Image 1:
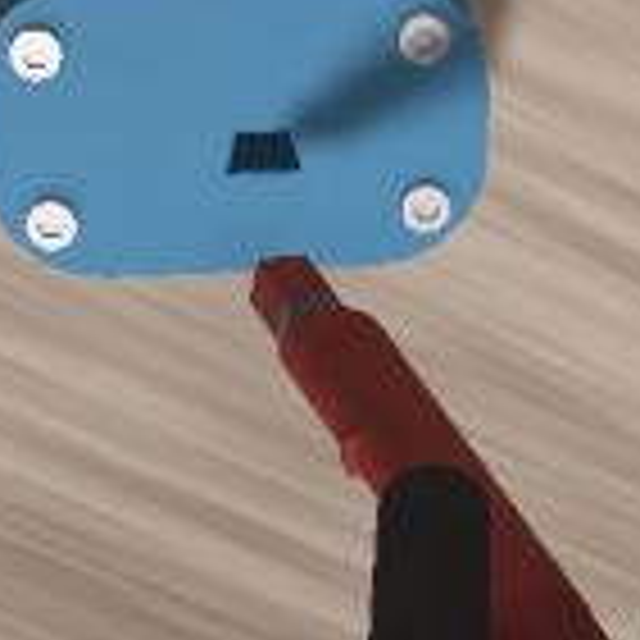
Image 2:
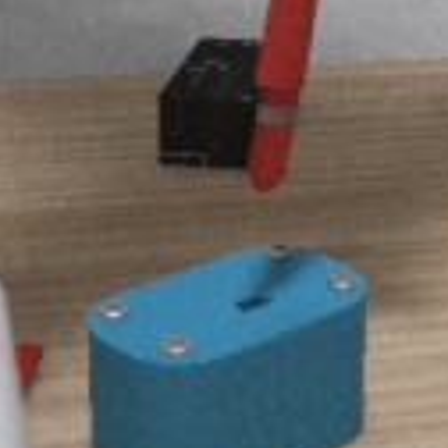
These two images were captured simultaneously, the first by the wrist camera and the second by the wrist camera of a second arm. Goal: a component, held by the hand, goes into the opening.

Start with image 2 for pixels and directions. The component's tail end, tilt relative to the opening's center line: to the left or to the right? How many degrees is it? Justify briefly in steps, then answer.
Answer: Tip at x=262, y=189
20 mm back along its center line: x=285, y=53
If it were straight, that would be at x=262, y=57
The difference has a component of 22.7 px to the right
At about 7.06 px/mm, that's 22.7 / 7.06 = 3.2 mm
Its tail end leans asin(3.2 / 20) = 9° that way, so its tip points to the left
=> 9° right
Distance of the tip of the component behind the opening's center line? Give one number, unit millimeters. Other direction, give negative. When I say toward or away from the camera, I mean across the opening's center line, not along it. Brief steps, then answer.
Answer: Image 2: tip at x=262, y=189, opening at x=252, y=301
Image 1: tip at x=275, y=266, opening at x=263, y=152
Let g be the gap along the axis, d the offset away from image 2's camera, and s the offset to the right in image 2
s ≈ 1.4 mm
In image 2 it looks 15.8 mm out along the axis: 0.9 g + 0.43 d = 15.8
In image 1 it looks 8.8 mm out along the axis: 0.37 g - 0.67 d + 0.64 s = 8.8
Solving: g = 18.4 mm, d = -1.7 mm
=> -1.7
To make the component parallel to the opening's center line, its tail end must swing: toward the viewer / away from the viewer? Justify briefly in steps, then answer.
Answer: If it were straight, the component would be seen about 68° from end-on
It's seen about 77° from end-on
Its tail end leans 77 - 68 = 9° away from the viewer, so its tip points toward the viewer
=> toward
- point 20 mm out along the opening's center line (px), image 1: x=275, y=249
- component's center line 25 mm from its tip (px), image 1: x=369, y=397
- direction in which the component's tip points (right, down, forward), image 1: [-0.33, -0.49, 0.81]
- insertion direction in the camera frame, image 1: [-0.11, -0.53, 0.84]
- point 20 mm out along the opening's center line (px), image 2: x=252, y=174
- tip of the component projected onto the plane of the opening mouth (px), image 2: x=262, y=306
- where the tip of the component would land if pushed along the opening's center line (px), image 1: x=264, y=177
